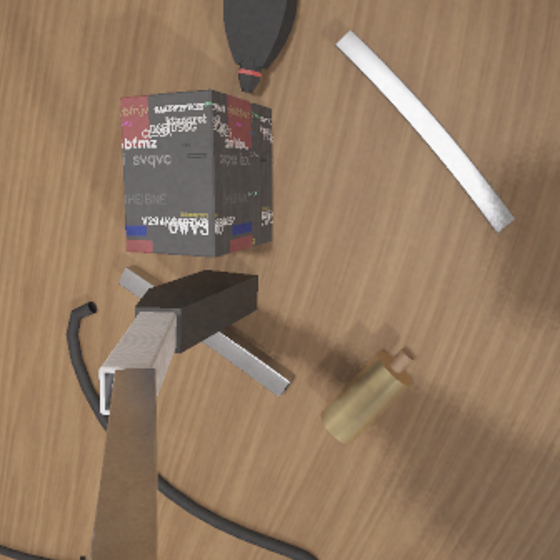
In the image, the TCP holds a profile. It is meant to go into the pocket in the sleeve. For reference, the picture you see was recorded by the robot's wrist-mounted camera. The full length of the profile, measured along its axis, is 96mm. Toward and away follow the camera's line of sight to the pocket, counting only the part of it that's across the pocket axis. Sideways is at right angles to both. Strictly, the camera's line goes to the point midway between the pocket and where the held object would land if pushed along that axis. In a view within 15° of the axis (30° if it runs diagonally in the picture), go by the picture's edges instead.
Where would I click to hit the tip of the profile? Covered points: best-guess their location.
[135, 387]
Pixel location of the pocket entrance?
[124, 393]
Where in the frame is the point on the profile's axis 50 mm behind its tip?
[128, 517]
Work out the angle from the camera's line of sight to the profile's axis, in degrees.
27 degrees
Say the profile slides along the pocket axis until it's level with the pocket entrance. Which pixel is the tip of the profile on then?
[137, 384]
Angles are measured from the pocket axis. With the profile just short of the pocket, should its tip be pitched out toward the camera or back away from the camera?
Back away from the camera
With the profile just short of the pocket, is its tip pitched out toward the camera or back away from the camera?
Out toward the camera
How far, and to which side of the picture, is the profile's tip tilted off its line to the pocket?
10° to the left
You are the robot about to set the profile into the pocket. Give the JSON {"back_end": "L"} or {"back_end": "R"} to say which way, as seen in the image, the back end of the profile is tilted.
{"back_end": "R"}
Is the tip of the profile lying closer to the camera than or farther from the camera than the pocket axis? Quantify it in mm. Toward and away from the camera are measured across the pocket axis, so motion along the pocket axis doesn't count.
closer, 3.7 mm
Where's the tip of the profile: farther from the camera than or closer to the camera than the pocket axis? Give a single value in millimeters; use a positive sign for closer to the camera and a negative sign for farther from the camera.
3.7
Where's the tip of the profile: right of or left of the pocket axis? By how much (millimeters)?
right, 1.8 mm
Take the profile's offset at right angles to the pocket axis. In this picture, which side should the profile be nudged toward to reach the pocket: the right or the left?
It should be nudged toward the left.
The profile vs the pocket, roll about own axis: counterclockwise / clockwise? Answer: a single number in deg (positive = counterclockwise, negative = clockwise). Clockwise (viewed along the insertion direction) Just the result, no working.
1
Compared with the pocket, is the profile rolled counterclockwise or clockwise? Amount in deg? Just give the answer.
counterclockwise, 1 degree
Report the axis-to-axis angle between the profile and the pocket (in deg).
10 degrees
